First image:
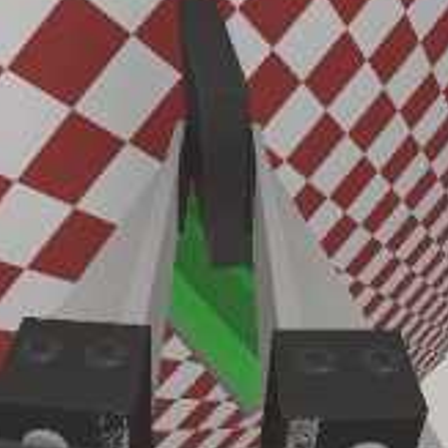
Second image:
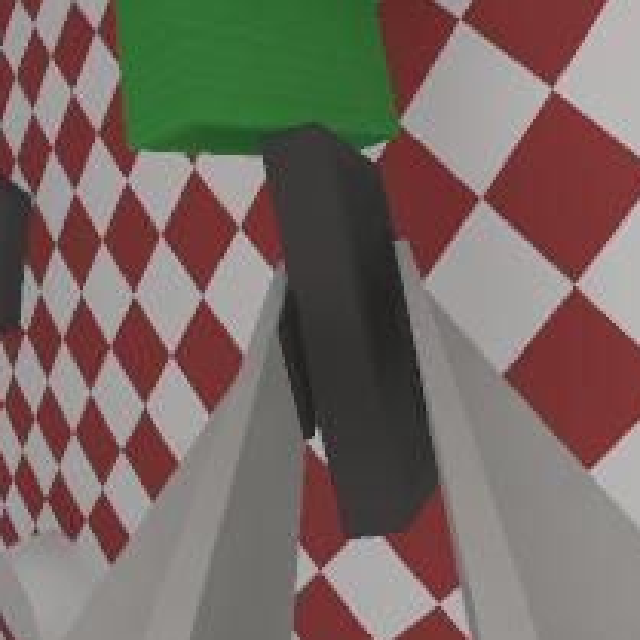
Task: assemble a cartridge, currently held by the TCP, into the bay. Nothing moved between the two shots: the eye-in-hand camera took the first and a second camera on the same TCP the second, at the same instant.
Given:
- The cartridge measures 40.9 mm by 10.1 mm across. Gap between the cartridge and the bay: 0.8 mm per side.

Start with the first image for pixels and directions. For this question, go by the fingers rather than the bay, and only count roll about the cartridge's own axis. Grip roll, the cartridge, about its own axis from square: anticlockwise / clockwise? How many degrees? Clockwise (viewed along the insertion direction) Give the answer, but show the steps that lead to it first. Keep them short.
Across its tip, its midline runs from (201, 217) to (230, 212)
Square in the fingers, that would run from (200, 214) to (231, 215)
So it's rolled about 12° anticlockwise
Answer: Anticlockwise, 12°
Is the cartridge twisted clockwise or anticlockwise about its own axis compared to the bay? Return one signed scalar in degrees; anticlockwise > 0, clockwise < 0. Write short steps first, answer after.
Across its tip, its midline runs from (201, 217) to (230, 212)
Matched to the bay, that would run from (203, 222) to (228, 207)
So it's rolled about 27° clockwise
Answer: -27
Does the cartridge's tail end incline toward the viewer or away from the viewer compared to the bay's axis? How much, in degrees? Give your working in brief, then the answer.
If it were straight, the cartridge would be seen about 42° from end-on
It's seen about 40° from end-on
Its tail end leans 42 - 40 = 2° toward the viewer, so its tip points away from the viewer
Answer: Toward, 2°
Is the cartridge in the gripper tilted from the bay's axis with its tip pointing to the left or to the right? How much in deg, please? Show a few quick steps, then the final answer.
Tip at (216, 215)
50 mm back along its center line: (211, 87)
If it were straight, that would be at (220, 82)
The difference has a component of 8.2 px to the left
At about 3.96 px/mm, that's 8.2 / 3.96 = 2.1 mm
Its tail end leans asin(2.1 / 50) = 2° that way, so its tip points to the right
Answer: Right, 2°
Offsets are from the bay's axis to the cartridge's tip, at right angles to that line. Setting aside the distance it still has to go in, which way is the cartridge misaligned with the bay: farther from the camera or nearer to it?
Farther
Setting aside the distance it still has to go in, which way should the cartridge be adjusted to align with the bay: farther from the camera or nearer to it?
Nearer
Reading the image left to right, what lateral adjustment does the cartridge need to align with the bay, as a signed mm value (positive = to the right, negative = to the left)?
+8.3 mm
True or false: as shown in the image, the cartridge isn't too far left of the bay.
False
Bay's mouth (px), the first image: (242, 241)
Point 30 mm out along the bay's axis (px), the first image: (247, 168)
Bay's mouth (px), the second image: (274, 143)
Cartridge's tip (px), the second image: (326, 151)
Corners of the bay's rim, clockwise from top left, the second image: (153, 147), (195, 126), (378, 140), (334, 156)
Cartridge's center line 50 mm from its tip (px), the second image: (386, 421)
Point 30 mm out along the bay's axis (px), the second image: (303, 316)
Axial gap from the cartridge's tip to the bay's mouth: 1.1 mm
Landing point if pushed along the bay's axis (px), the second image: (325, 146)
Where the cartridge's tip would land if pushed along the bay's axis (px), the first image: (216, 217)
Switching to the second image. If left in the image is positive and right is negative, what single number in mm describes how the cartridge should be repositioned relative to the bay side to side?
+8.8 mm
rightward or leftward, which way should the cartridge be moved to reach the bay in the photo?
leftward
